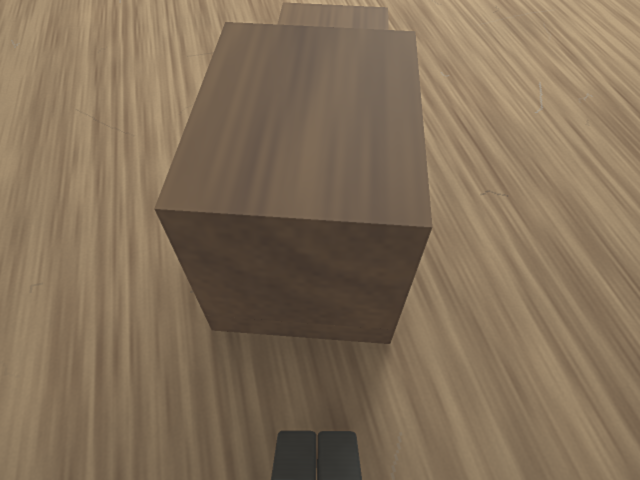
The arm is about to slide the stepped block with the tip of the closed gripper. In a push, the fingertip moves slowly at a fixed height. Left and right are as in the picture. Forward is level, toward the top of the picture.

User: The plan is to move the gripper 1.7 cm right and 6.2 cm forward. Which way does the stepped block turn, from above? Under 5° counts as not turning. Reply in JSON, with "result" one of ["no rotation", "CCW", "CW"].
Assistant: {"result": "CCW"}
